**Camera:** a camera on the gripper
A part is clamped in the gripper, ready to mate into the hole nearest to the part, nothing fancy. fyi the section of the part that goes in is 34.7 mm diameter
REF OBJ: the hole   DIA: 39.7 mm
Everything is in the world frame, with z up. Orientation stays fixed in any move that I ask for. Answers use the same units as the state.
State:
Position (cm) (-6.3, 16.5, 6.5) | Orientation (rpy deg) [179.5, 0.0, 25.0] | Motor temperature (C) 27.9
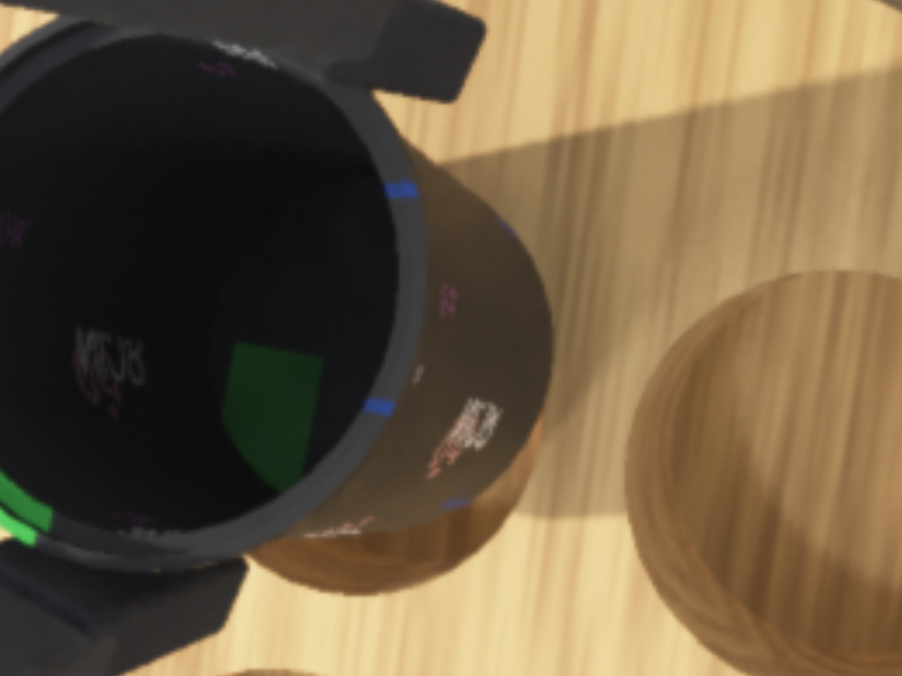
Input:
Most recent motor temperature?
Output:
27.9 C
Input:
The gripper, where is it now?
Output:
(-6.3, 16.5, 6.5)
